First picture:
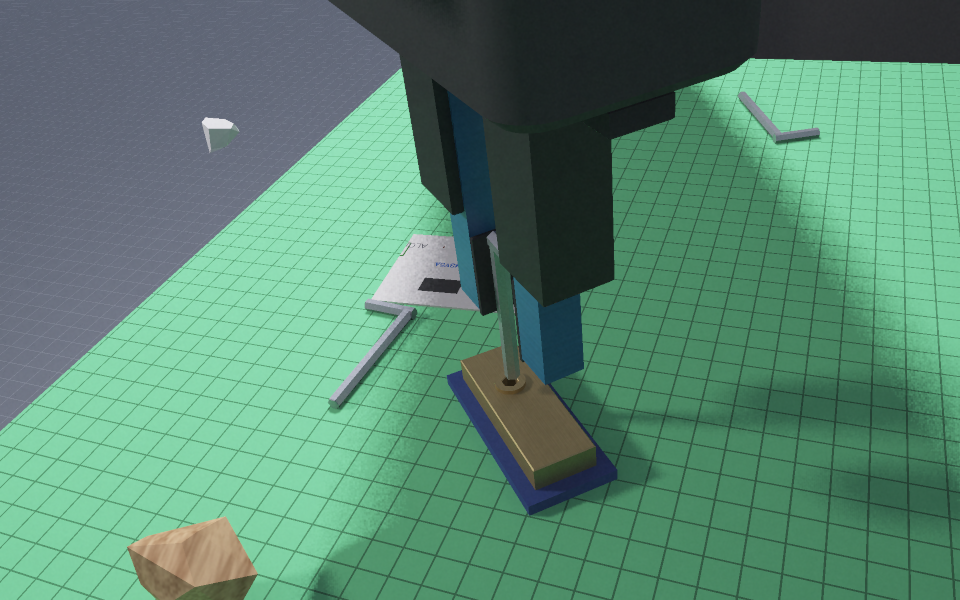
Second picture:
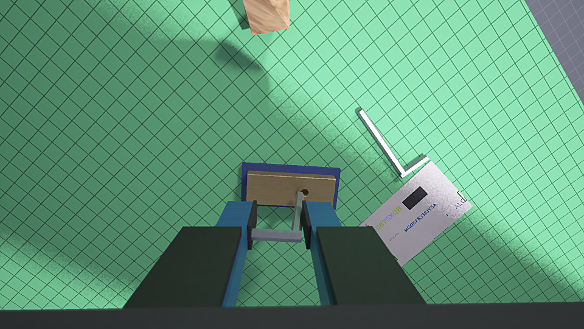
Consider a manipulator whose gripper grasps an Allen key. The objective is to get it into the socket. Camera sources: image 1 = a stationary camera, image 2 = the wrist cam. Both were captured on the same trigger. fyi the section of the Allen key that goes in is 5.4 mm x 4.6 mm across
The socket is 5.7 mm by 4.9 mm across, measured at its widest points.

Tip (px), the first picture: [512, 375]
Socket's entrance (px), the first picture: [510, 380]
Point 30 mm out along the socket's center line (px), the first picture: [501, 312]
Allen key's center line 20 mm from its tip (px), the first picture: [508, 334]
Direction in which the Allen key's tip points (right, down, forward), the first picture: [0.10, 0.73, 0.67]
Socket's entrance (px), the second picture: [304, 192]
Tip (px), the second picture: [300, 195]
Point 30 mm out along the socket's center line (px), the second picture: [309, 210]
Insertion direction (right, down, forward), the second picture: [-0.04, -0.25, 0.97]
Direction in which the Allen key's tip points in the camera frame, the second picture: [0.06, -0.21, 0.98]
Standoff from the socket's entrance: 5 mm
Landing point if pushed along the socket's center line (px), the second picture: [299, 192]
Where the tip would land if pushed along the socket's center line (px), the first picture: [513, 386]
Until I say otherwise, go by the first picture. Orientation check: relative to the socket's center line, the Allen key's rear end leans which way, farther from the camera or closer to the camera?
Closer
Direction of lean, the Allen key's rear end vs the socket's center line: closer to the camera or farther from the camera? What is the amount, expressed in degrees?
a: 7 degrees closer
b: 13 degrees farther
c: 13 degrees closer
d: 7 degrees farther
a
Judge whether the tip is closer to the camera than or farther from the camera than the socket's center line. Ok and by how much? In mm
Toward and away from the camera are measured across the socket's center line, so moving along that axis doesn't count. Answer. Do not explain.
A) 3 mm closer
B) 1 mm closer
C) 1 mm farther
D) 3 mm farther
A
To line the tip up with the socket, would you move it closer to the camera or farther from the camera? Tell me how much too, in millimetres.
3 mm farther
